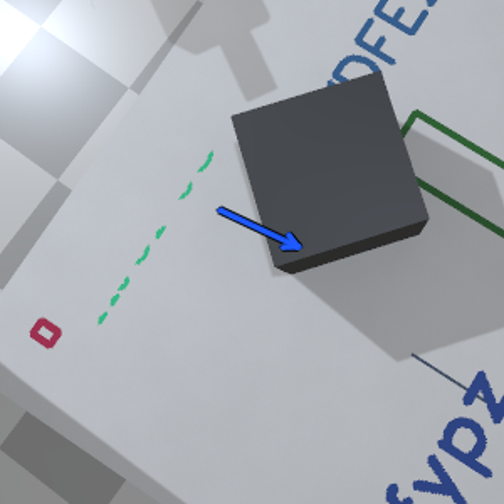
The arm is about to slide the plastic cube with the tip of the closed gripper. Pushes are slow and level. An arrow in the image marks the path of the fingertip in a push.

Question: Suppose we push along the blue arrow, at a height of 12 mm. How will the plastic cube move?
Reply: It slides, and turns counterclockwise by about 20° (seen from above).
